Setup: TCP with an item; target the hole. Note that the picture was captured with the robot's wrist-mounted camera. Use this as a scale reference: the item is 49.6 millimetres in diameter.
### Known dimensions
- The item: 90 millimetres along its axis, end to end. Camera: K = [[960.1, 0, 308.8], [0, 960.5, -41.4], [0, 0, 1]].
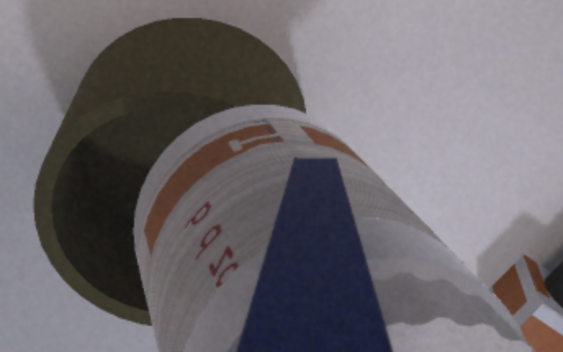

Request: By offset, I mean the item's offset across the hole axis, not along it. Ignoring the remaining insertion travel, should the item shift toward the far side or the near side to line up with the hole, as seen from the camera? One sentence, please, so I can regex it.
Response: It should shift toward the far side.

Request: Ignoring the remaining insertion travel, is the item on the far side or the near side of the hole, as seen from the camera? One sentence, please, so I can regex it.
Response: It is on the near side.

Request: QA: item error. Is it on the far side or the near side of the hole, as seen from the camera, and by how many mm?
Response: Near side, 10 mm

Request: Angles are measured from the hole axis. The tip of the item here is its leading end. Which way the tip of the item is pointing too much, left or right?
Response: It points too much to the left.

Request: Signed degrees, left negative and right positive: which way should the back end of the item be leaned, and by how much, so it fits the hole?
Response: -13°

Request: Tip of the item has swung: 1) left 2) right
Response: 1

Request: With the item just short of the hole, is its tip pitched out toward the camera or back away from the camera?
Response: Back away from the camera

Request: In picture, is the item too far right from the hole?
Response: Yes

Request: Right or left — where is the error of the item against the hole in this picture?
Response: Right

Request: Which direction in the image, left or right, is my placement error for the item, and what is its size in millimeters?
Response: Right, 17 mm
